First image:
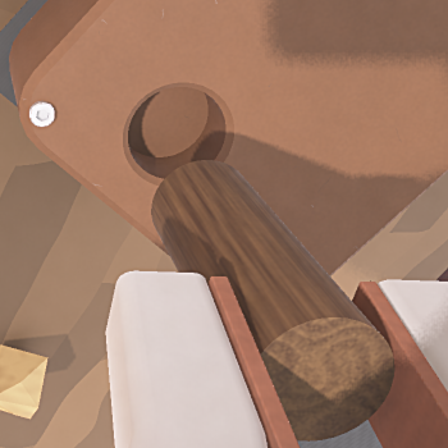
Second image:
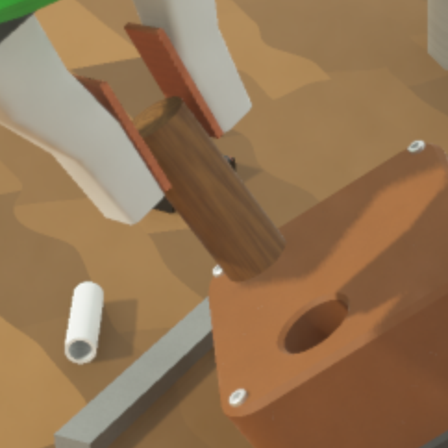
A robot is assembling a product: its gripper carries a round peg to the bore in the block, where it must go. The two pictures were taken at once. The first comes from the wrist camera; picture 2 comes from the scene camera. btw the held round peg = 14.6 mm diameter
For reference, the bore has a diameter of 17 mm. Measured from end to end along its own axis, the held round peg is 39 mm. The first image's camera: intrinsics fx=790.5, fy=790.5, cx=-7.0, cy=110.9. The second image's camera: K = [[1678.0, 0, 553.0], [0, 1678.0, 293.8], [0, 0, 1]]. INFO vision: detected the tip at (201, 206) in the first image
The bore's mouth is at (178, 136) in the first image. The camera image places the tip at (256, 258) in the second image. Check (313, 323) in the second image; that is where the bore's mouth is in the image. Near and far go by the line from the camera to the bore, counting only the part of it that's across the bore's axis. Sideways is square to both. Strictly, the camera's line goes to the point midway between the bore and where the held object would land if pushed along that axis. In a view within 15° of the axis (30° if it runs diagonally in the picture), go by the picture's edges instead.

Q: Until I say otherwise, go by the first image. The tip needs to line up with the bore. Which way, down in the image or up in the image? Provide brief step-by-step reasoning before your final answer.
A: Tip at (201, 206), bore at (178, 136)
Gap along the axis ≈ 22.4 mm
Pushed straight in, it lands at (163, 149)
Its miss has a component of 12.9 px down in the image
Scale that way ≈ 5.5 px/mm
Offset = 12.9 / 5.5 = 2.3 mm
=> Up
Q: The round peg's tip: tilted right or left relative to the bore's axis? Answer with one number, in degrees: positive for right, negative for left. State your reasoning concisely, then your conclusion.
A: Tip at (201, 206)
30 mm back along its center line: (286, 329)
If it were straight, that would be at (281, 327)
The difference has a component of 5.1 px right
At about 9.13 px/mm, that's 5.1 / 9.13 = 0.6 mm
Its rear end leans asin(0.6 / 30) = 1° that way, so its tip points left
=> -1
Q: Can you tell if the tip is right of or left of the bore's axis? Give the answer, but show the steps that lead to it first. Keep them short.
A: Tip at (201, 206), bore at (178, 136)
Gap along the axis ≈ 22.4 mm
Pushed straight in, it lands at (163, 149)
Its miss has a component of 14.0 px left
Scale that way ≈ 5.82 px/mm
Offset = 14.0 / 5.82 = 2.4 mm
=> Left
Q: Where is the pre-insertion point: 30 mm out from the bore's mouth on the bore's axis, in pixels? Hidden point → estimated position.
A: (236, 215)
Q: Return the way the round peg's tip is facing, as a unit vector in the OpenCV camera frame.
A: [-0.06, -0.33, 0.94]
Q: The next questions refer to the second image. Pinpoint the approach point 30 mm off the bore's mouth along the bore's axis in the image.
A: (236, 225)
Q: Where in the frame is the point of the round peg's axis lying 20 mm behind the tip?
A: (203, 188)
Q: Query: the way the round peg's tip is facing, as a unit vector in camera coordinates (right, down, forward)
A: [0.46, 0.72, 0.53]
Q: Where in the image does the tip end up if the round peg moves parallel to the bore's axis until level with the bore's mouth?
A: (313, 331)
